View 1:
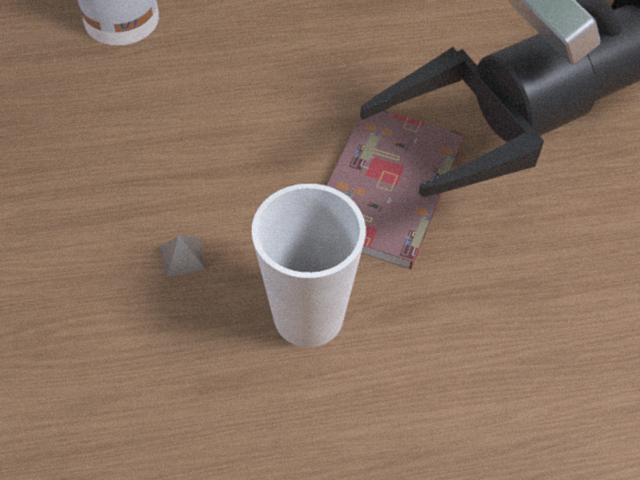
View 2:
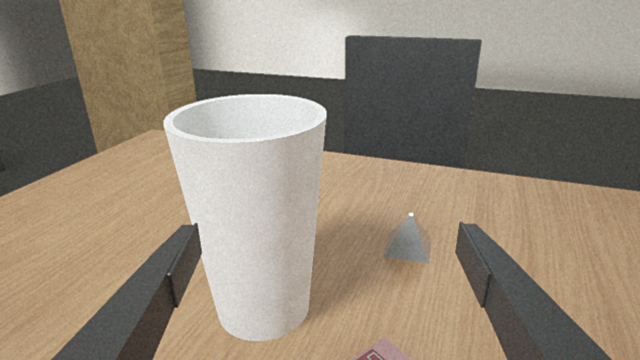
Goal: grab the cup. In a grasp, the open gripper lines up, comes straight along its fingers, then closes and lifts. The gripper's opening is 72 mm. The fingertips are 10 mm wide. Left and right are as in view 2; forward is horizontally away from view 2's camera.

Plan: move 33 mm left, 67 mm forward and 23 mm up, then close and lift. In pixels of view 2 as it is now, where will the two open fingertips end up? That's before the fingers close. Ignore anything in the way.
(152, 97) and (332, 96)

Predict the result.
The fingers miss it, and close on air.
